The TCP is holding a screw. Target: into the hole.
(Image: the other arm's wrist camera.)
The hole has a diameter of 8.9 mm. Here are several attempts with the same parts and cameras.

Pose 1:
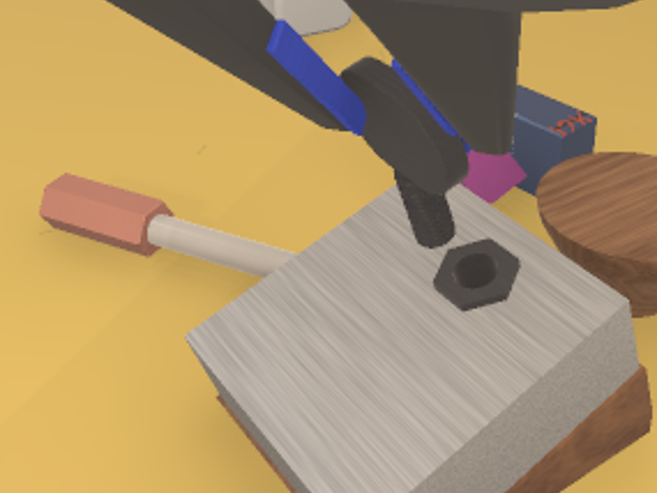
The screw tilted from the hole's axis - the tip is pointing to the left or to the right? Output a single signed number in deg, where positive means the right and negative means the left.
0
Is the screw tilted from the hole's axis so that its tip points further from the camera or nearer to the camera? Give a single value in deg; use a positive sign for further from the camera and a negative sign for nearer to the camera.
0
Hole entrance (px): [475, 270]

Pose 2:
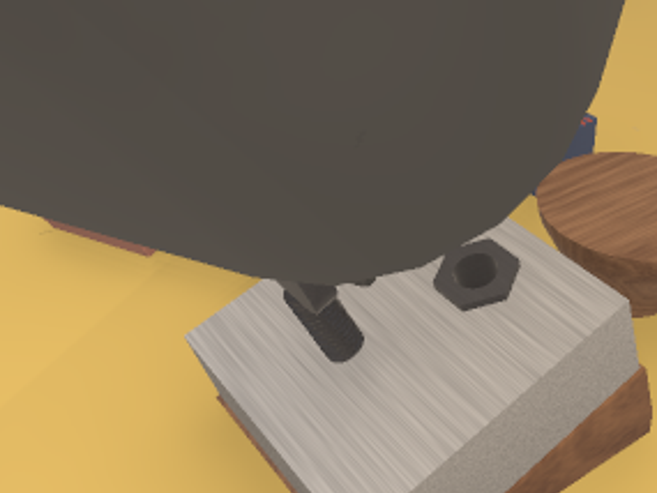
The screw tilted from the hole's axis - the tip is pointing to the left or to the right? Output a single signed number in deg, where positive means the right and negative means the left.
9
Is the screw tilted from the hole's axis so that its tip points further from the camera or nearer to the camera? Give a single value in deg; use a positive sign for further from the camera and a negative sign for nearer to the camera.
-7
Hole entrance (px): [475, 270]

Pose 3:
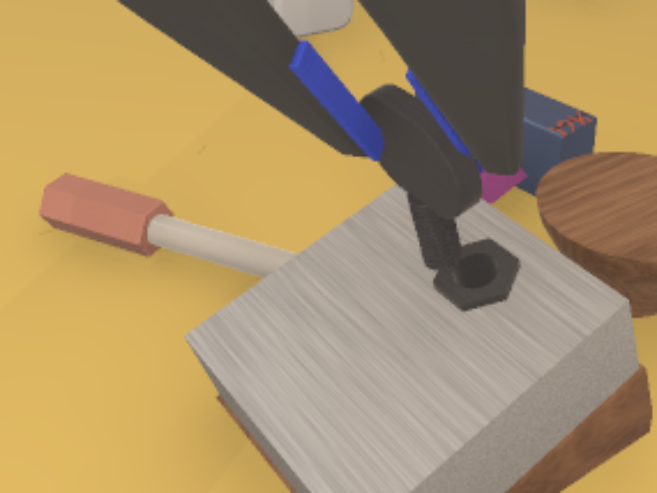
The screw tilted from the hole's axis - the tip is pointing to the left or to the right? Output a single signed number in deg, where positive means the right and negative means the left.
-3
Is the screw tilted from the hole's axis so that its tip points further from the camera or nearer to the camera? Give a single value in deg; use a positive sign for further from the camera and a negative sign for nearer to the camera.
-2
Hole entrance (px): [475, 270]
